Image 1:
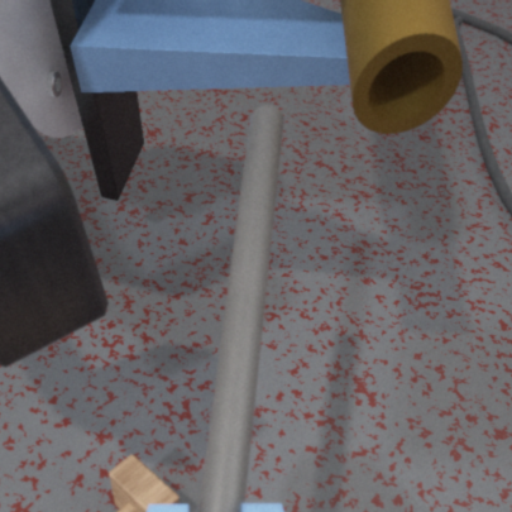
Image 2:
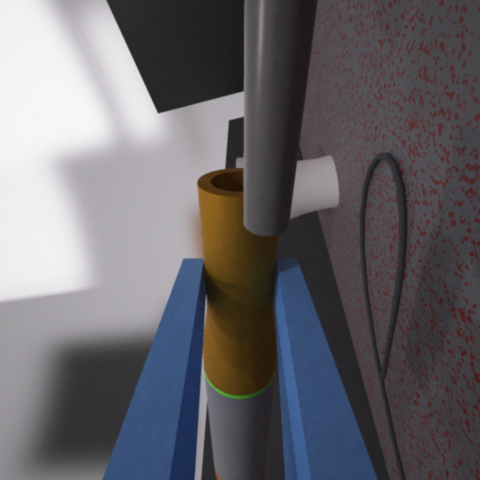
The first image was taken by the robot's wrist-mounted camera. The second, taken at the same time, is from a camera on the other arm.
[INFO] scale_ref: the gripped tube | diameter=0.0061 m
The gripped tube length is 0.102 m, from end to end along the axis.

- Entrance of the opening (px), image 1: (405, 88)
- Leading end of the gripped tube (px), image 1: (266, 121)
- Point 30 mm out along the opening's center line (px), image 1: (428, 227)
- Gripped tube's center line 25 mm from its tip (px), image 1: (253, 232)
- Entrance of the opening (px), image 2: (239, 180)
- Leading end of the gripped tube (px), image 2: (266, 222)
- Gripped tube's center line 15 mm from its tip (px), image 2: (274, 101)
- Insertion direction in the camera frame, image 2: [0.00, 0.85, 0.52]
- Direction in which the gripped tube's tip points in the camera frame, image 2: [0.00, 0.78, 0.62]
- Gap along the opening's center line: 2.6 mm
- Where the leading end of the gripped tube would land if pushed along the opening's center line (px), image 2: (265, 238)
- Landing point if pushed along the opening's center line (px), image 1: (266, 110)
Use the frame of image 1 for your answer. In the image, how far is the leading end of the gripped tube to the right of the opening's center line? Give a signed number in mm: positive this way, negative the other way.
-23.9
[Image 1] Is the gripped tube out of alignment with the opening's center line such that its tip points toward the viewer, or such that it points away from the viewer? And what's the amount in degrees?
Away, 2 deg
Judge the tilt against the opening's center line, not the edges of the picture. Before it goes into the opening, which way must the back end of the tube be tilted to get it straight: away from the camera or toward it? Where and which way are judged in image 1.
The back end must be tilted 2° away from the camera.
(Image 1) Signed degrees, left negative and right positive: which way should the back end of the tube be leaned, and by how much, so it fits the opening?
+7°
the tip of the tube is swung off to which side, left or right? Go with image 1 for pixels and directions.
right
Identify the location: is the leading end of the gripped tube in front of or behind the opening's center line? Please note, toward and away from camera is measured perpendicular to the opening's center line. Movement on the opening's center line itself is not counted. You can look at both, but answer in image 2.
In front
